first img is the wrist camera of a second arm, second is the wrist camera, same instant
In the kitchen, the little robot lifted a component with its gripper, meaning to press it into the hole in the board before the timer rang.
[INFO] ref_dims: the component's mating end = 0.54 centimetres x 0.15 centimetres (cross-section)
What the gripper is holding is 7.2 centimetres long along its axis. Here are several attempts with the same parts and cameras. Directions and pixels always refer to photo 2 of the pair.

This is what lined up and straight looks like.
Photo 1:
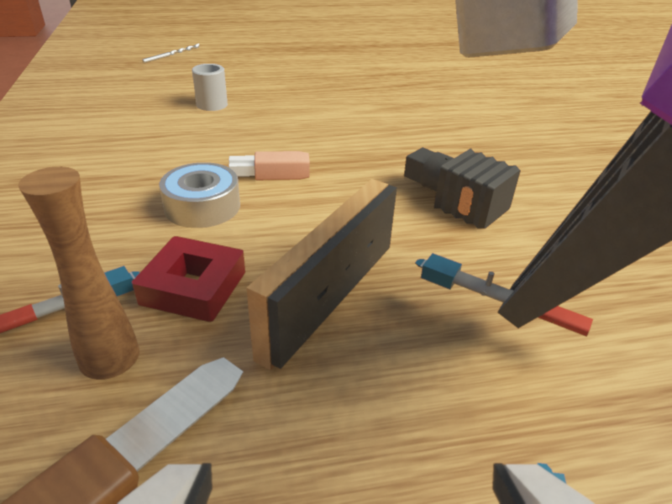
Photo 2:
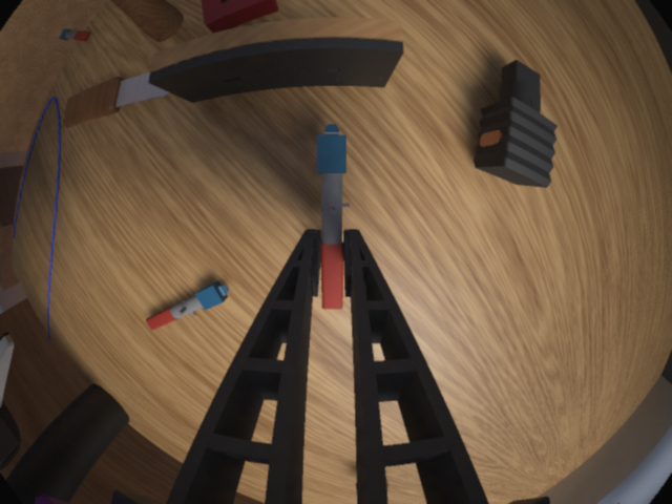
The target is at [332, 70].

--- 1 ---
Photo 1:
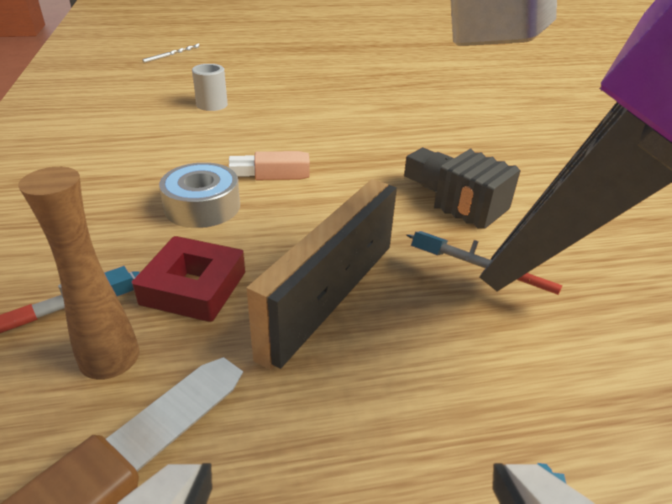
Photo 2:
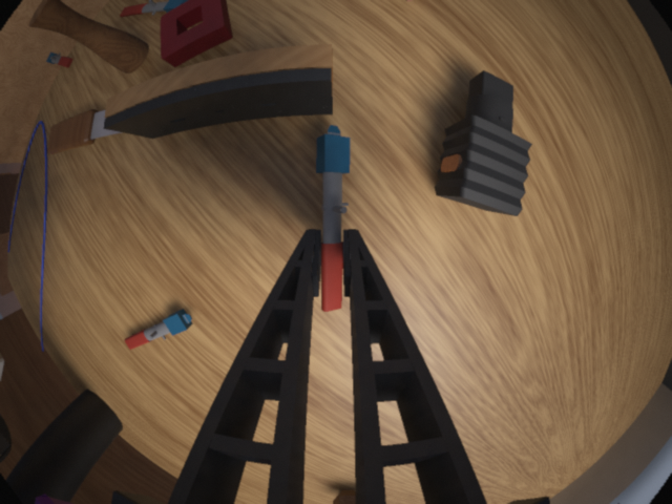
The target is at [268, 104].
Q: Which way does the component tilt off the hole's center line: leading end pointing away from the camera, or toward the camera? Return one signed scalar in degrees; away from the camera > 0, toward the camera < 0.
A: 1
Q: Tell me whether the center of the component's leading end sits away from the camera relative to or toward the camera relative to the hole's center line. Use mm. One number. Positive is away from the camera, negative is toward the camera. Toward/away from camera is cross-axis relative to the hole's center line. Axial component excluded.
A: 3
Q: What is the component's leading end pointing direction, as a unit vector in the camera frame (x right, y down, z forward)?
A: [0.01, -0.98, -0.22]
